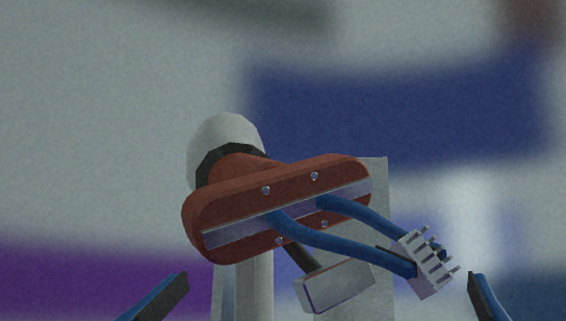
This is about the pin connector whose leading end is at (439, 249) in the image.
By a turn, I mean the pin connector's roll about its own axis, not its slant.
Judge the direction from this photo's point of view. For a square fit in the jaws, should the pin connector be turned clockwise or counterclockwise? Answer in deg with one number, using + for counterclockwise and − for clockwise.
-8
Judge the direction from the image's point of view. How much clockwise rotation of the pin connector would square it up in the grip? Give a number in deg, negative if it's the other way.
+8
